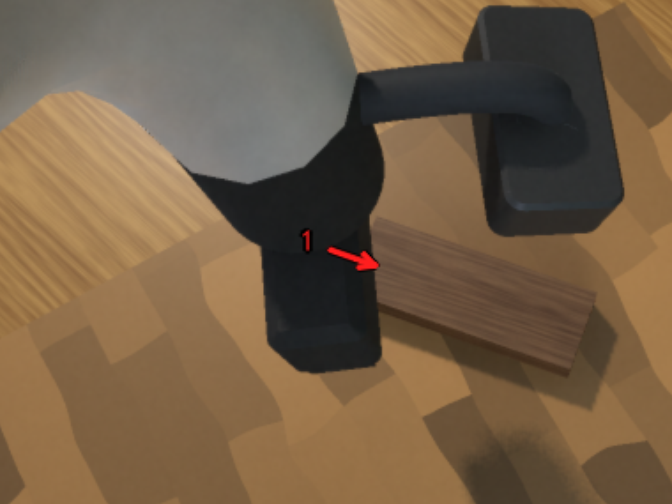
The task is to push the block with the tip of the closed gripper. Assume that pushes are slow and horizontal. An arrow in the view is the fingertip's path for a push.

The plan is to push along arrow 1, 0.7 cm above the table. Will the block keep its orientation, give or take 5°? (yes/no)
yes

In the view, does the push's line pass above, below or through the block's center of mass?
Through it

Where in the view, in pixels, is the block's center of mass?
[472, 297]

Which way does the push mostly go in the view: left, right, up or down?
right

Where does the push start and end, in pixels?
From [330, 249] to [374, 265]
